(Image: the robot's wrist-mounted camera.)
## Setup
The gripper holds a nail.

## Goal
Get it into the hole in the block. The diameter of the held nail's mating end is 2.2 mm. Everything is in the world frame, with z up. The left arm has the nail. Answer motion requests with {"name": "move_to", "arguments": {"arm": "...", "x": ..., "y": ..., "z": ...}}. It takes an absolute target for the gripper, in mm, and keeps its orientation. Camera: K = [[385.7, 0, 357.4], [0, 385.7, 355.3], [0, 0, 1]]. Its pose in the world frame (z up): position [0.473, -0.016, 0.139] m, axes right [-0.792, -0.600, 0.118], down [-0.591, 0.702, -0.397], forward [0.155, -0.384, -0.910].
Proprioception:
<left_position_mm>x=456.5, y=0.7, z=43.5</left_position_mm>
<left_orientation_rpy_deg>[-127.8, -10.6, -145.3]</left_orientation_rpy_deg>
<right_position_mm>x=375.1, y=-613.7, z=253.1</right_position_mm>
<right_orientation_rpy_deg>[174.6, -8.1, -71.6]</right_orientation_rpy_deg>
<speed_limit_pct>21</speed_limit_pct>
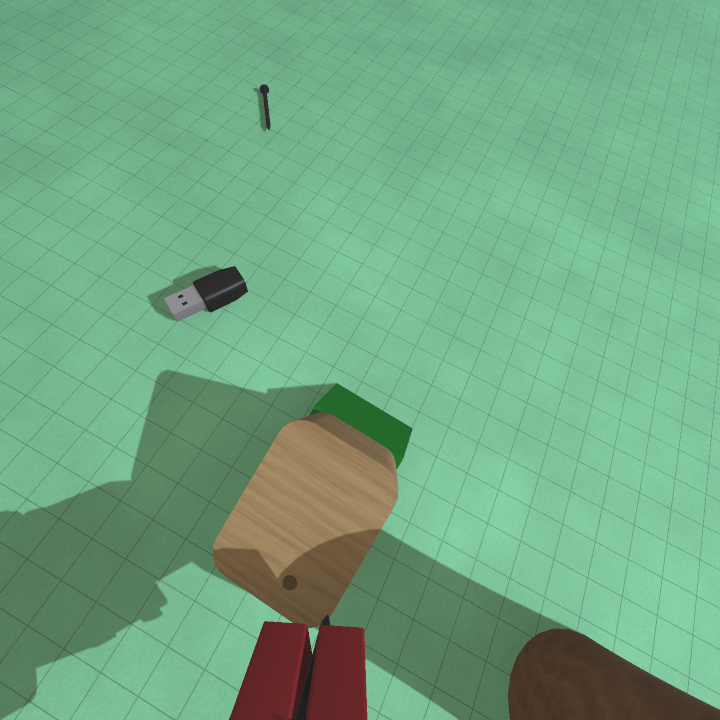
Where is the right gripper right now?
x=375.1, y=-613.7, z=253.1
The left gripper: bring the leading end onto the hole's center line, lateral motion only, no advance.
{"name": "move_to", "arguments": {"arm": "left", "x": 467.9, "y": 1.2, "z": 43.8}}
